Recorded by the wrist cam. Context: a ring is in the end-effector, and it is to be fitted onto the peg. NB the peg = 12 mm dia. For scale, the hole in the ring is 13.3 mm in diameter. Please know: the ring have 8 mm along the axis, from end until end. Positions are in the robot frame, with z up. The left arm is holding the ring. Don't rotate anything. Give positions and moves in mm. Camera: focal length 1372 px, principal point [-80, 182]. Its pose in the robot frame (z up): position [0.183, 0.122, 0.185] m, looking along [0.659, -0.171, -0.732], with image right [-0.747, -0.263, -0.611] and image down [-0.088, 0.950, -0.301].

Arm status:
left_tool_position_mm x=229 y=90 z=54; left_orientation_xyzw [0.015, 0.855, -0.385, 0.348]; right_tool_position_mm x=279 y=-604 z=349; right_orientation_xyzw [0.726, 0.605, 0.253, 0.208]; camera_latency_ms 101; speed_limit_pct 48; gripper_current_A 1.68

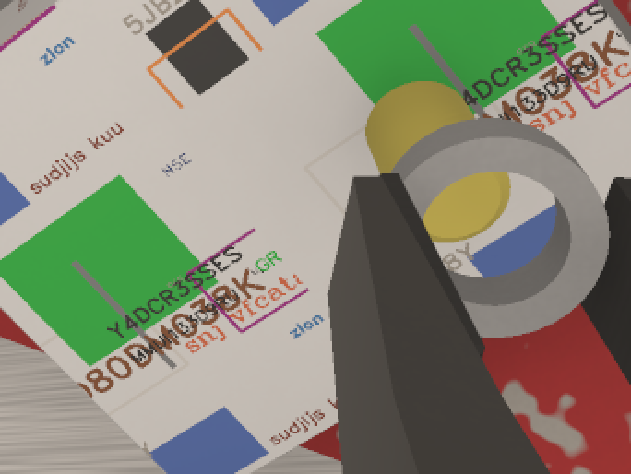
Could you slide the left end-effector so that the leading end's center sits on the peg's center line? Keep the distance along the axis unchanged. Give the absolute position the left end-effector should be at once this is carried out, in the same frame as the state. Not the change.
x=230 y=93 z=52
